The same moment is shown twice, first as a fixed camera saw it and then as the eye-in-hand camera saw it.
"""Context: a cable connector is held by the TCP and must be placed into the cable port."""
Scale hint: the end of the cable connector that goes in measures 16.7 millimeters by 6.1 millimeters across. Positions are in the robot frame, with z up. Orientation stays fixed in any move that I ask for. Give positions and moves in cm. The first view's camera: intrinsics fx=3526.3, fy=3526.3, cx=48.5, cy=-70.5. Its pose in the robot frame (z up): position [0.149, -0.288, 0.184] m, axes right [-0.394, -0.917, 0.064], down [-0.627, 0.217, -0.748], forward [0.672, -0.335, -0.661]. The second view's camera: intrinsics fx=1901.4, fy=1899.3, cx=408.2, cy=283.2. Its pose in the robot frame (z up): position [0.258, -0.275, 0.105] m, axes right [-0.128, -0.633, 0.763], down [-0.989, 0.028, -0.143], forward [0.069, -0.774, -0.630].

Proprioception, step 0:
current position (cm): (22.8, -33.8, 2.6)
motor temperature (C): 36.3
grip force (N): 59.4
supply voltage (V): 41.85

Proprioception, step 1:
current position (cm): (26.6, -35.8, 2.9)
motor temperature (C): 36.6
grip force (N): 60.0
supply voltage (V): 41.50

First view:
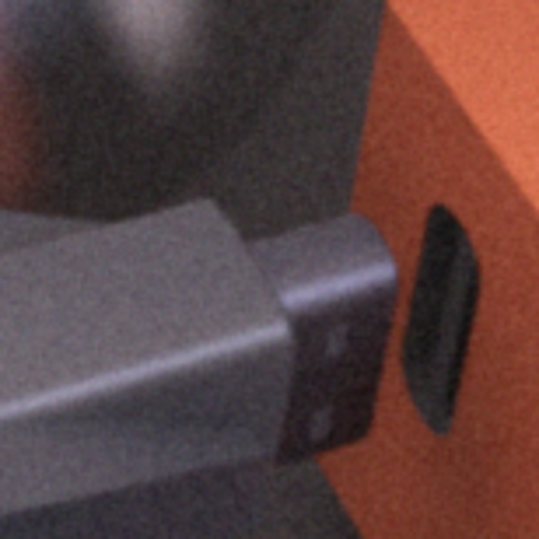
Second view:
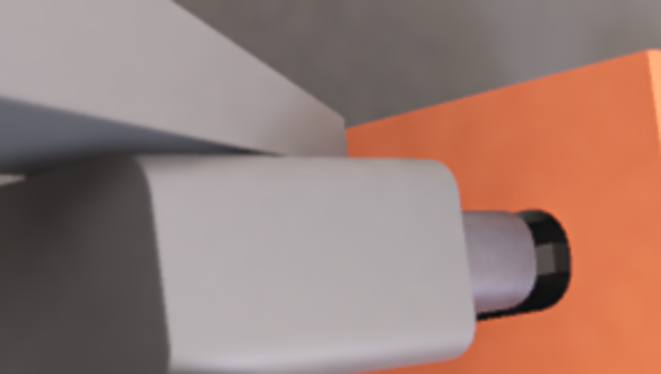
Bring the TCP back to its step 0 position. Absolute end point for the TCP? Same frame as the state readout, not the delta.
(22.8, -33.8, 2.6)
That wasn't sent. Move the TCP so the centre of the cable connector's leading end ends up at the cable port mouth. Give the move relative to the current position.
(0.0, -0.5, -0.1)
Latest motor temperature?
36.6 C
